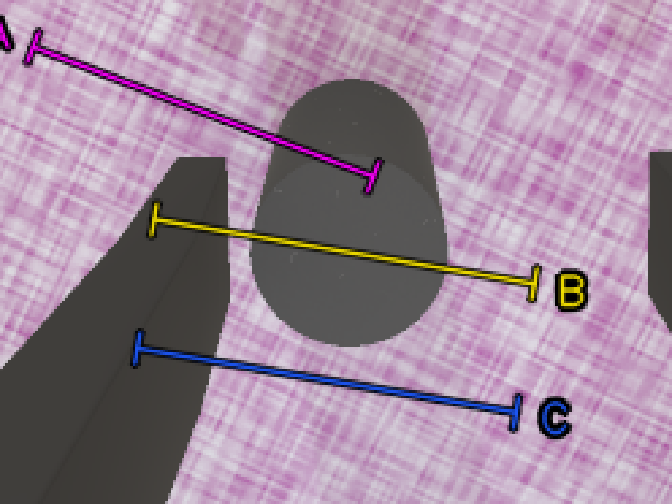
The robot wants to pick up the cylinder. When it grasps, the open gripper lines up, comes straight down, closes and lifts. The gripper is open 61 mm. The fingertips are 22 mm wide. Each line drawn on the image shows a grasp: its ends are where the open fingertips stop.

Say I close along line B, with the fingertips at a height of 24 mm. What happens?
It's held firmly, and lifts cleanly.
